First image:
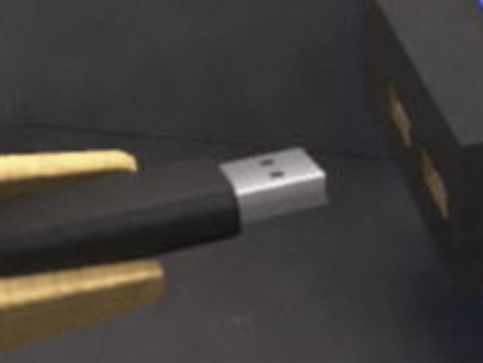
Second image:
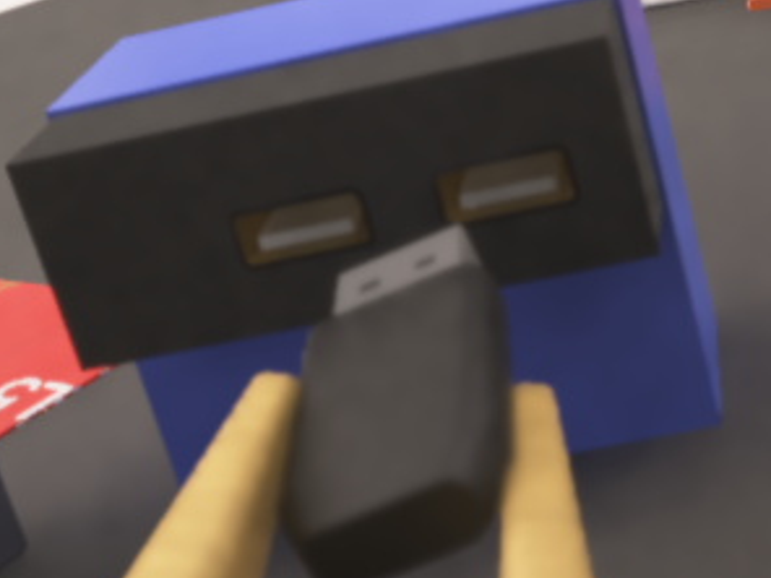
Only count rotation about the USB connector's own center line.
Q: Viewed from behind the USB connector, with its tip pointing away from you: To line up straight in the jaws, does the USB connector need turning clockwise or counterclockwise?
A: clockwise

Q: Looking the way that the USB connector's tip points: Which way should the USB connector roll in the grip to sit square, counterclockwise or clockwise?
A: clockwise

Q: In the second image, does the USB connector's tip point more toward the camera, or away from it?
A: away

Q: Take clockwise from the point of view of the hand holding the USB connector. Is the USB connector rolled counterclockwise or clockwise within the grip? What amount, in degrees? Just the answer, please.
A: counterclockwise, 26°

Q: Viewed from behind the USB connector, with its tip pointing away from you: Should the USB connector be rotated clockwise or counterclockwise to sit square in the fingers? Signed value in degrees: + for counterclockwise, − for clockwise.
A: -26
